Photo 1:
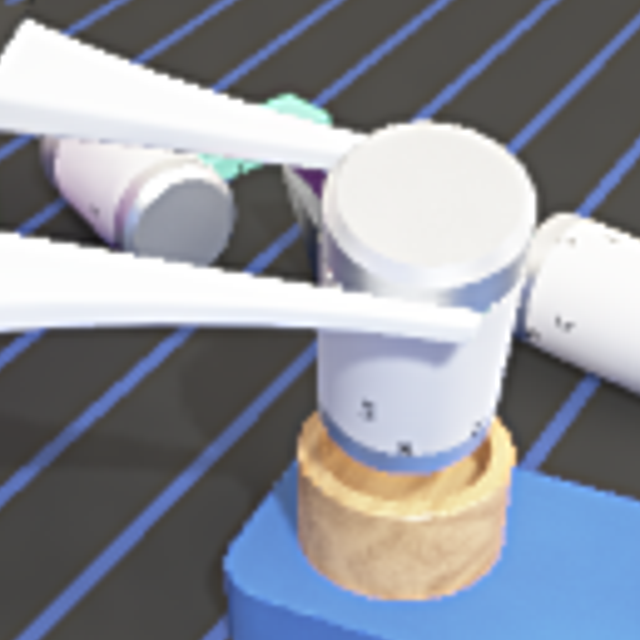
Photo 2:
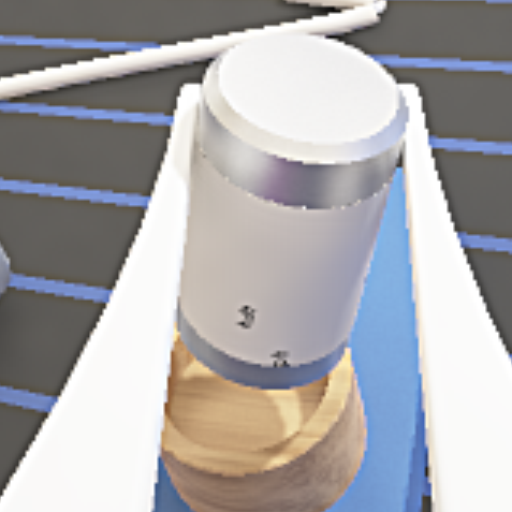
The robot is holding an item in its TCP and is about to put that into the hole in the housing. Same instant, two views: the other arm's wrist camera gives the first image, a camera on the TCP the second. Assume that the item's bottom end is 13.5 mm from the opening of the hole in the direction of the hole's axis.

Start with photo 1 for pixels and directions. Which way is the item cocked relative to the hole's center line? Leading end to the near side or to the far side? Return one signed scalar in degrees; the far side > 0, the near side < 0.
19.0

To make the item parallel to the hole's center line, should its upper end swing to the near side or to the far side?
Far side

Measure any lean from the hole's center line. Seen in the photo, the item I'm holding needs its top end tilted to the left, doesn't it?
Yes

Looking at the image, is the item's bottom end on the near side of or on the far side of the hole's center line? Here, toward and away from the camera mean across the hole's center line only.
Near side

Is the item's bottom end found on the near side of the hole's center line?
Yes
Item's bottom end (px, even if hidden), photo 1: (404,405)
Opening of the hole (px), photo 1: (405,446)
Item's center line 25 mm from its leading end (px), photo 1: (415,315)
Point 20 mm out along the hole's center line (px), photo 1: (410,355)
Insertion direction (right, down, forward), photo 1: [-0.01, 0.71, 0.70]
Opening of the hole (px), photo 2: (243,372)
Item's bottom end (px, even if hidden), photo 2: (260,323)
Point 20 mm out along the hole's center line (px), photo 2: (220,305)
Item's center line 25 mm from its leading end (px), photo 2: (280,221)
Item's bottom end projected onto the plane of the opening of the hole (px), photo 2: (274,368)
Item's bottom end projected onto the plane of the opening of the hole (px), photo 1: (401,466)
